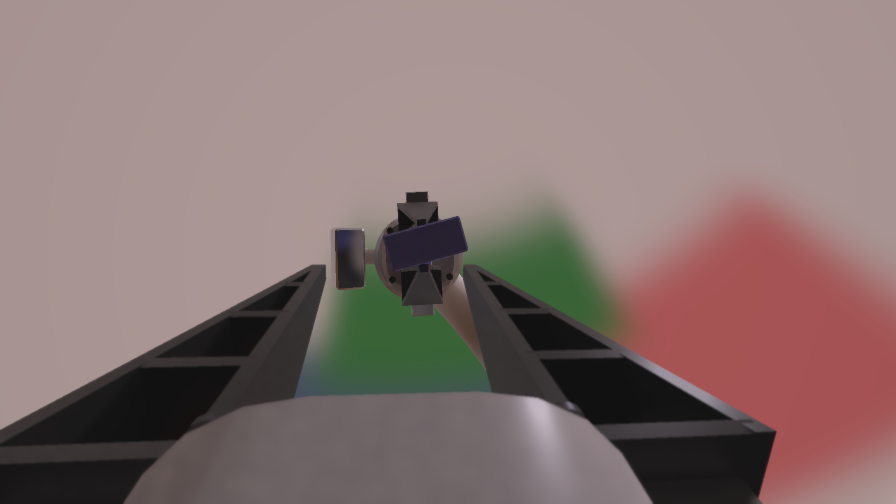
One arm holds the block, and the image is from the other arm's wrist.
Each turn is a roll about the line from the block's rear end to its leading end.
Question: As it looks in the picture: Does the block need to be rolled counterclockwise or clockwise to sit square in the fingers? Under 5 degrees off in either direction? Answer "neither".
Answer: Clockwise
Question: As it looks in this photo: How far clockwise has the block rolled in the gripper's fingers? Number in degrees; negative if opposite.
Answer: -12
